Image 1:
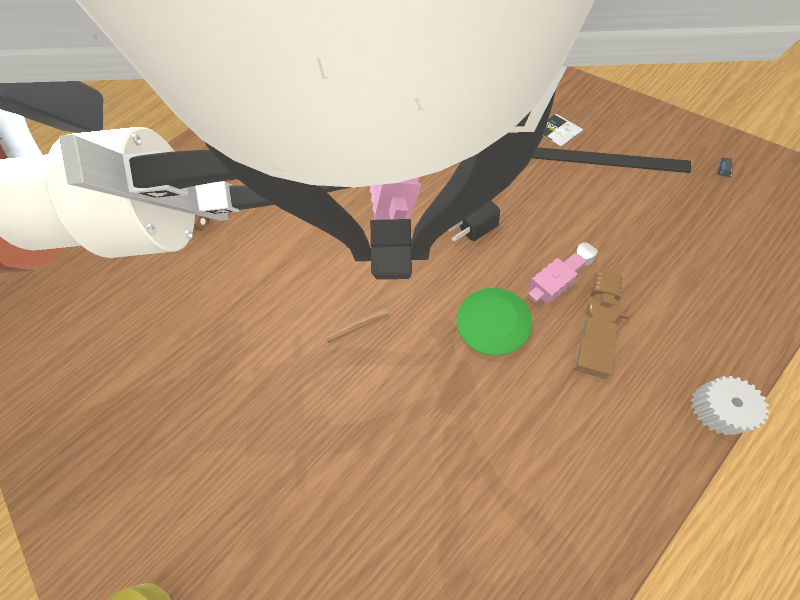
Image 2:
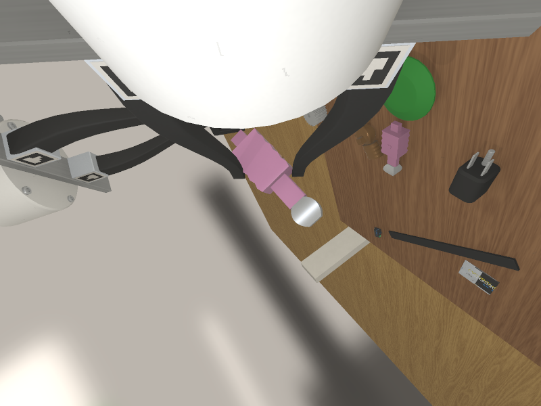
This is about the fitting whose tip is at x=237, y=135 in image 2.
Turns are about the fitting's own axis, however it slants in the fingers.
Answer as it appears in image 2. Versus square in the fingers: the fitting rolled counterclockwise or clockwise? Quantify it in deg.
counterclockwise, 18°
